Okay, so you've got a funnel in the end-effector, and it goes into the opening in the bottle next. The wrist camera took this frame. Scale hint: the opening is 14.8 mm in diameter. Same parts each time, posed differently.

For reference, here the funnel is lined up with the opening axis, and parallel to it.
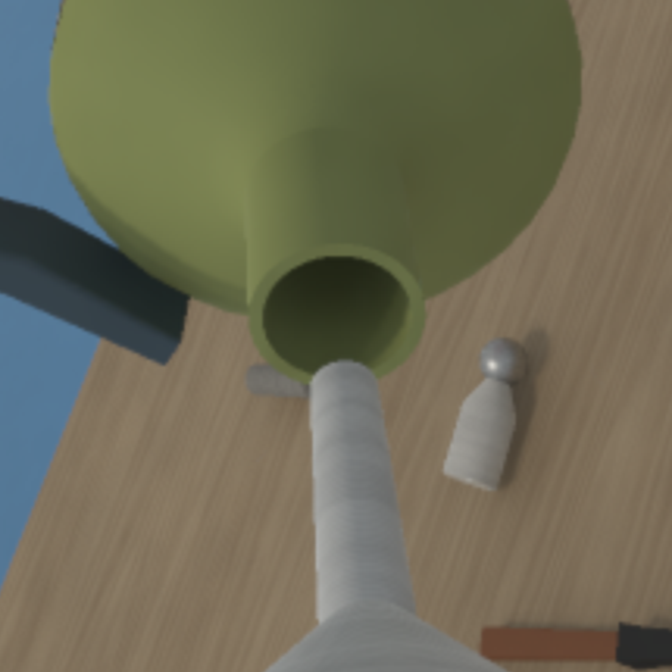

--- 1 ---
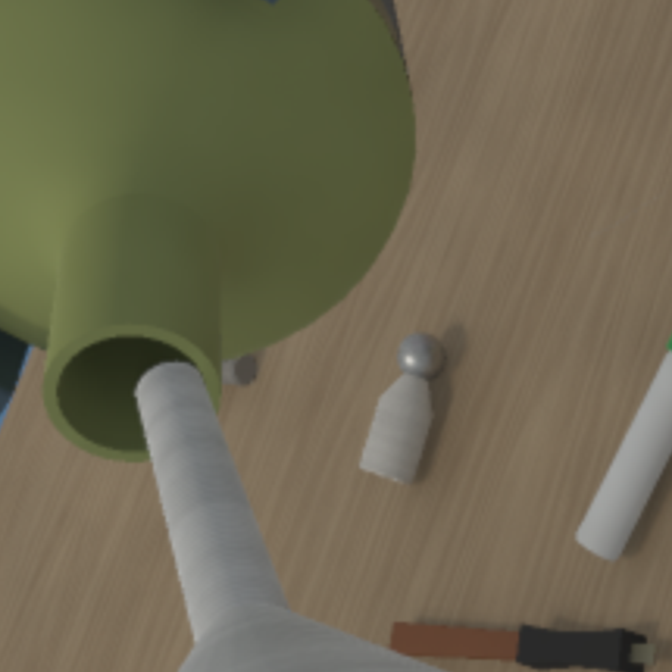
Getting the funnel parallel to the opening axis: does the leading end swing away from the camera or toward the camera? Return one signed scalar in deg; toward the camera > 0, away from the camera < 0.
1
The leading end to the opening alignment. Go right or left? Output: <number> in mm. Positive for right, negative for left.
-3.6
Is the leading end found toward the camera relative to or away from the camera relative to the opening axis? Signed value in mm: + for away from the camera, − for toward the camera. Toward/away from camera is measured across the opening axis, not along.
-7.7

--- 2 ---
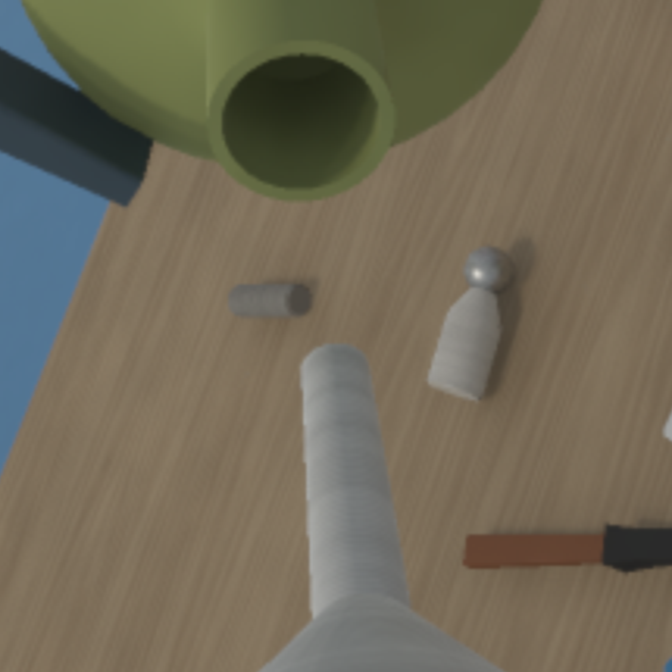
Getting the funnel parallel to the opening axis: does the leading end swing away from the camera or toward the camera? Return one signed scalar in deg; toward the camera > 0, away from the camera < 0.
-2
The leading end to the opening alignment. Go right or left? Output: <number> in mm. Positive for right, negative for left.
-1.0
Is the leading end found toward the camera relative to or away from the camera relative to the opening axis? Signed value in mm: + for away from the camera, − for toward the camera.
20.0

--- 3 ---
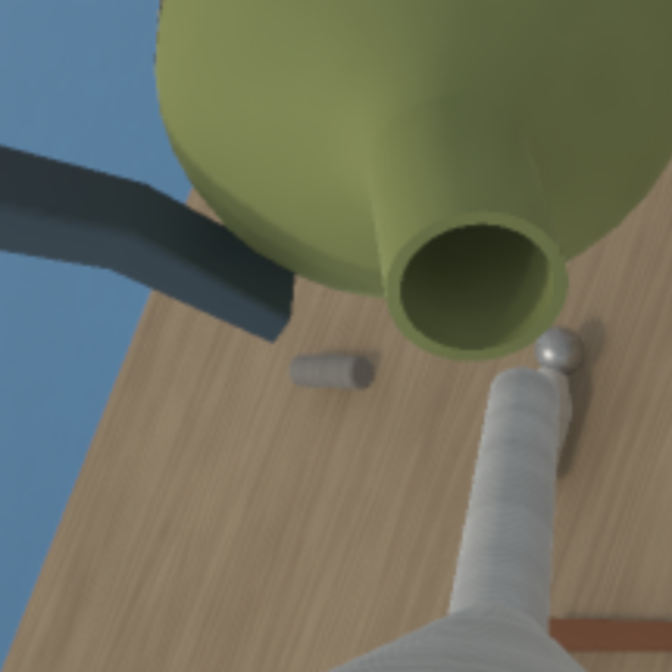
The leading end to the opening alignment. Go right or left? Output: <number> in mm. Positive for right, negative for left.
-2.1
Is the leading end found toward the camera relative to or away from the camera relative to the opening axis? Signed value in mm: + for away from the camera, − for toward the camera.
5.5

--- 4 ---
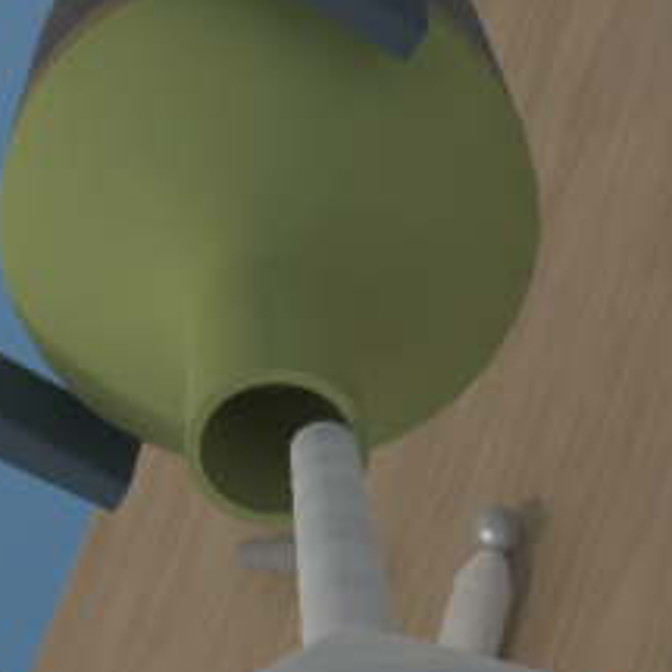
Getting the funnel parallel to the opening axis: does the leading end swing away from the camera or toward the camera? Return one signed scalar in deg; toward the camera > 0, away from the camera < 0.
2
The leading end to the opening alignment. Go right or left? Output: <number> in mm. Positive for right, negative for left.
-4.4

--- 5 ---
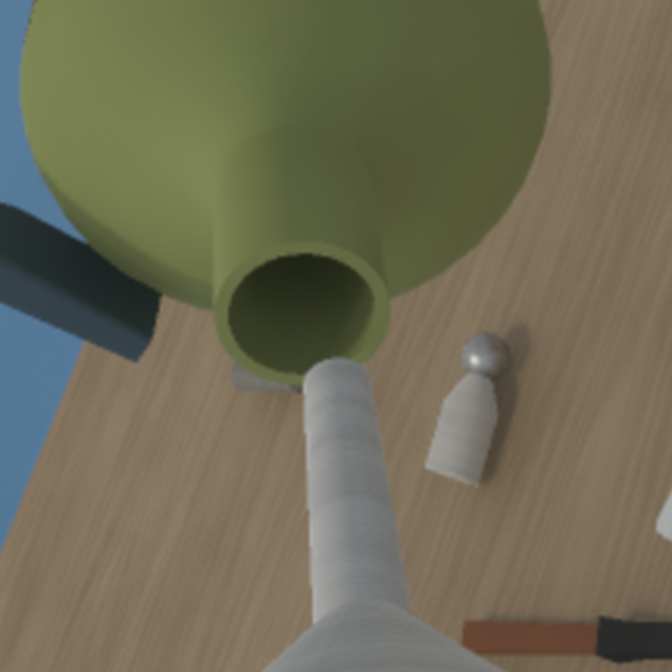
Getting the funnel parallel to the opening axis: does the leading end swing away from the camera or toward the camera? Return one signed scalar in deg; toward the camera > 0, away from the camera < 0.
0
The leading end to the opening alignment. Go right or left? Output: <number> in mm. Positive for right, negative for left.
-2.7
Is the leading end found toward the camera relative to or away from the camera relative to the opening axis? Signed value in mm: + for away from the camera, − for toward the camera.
-0.3

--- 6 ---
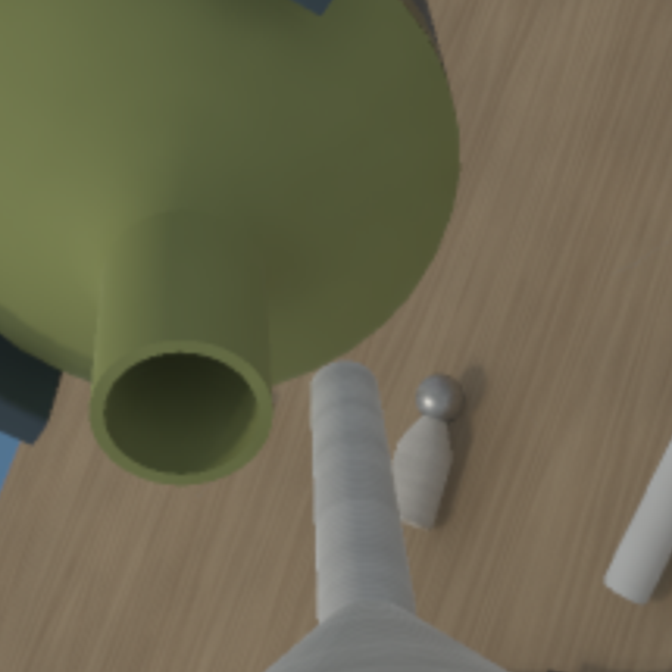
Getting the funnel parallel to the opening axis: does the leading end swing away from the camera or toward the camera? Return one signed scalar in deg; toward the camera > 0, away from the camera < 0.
0
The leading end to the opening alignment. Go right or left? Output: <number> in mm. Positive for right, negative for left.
-15.5
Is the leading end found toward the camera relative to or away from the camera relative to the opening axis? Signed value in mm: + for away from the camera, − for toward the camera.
-4.0

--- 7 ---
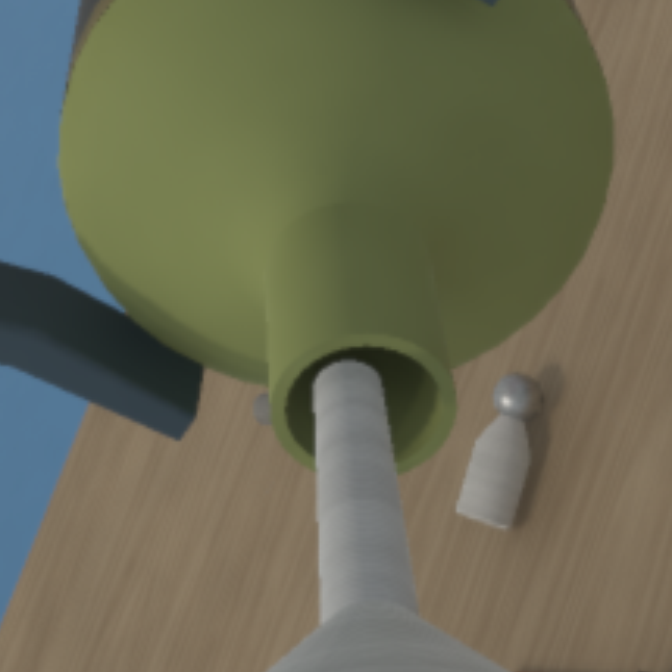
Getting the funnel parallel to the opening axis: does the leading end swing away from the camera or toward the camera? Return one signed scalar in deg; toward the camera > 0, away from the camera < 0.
0
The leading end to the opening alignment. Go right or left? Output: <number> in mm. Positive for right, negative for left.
1.2
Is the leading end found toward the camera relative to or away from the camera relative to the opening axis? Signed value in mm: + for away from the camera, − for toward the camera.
-2.8
